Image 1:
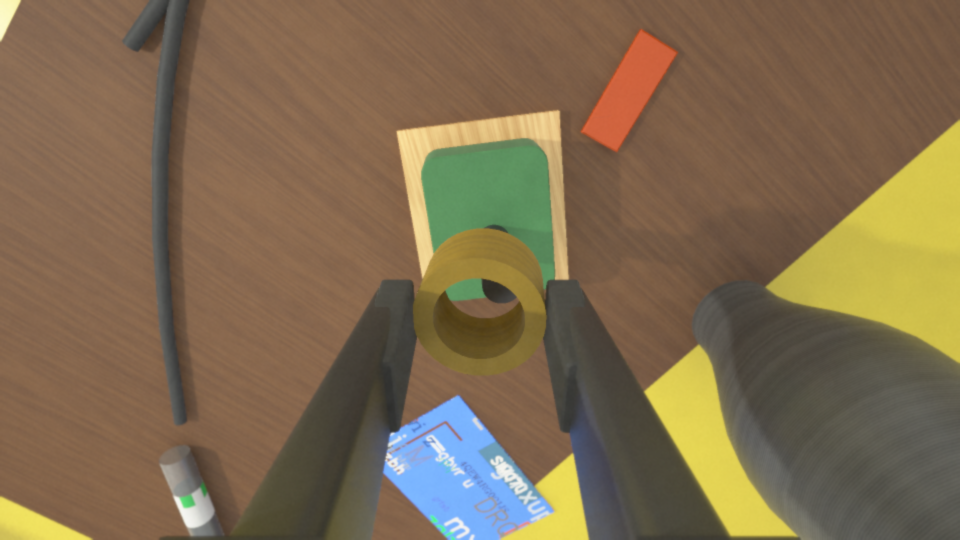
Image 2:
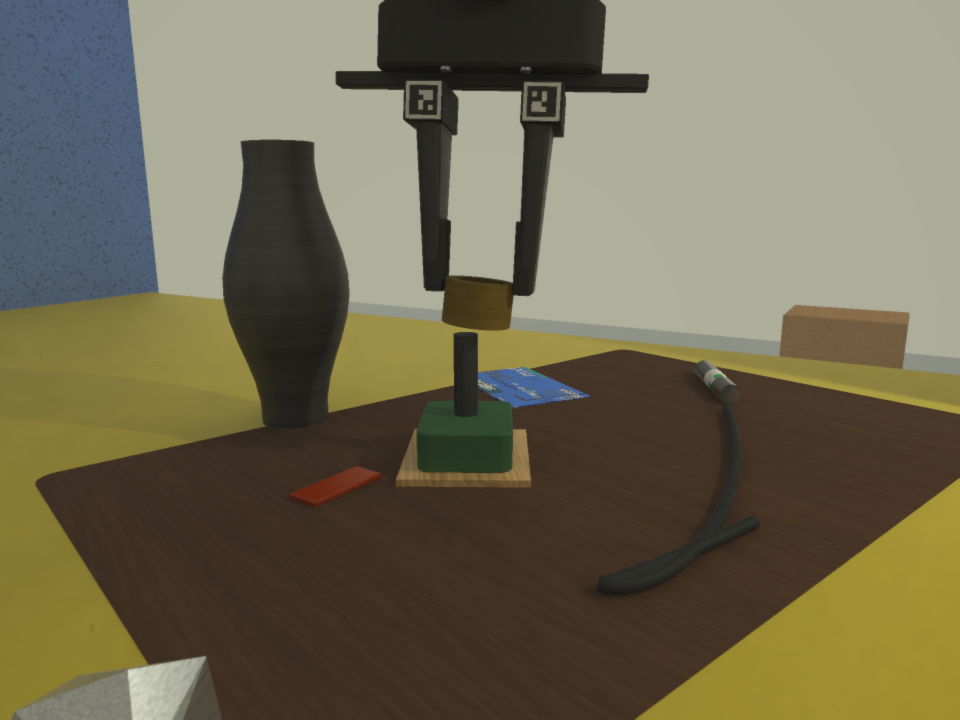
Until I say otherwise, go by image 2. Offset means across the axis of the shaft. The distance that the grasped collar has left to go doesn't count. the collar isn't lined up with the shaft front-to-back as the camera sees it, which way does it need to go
back, away from the camera
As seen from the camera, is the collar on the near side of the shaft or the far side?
near
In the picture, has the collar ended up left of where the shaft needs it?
No
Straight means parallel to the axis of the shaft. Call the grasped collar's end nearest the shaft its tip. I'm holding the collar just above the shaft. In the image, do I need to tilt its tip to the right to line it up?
Yes
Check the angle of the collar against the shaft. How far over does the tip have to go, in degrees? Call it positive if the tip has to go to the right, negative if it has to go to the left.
+6°
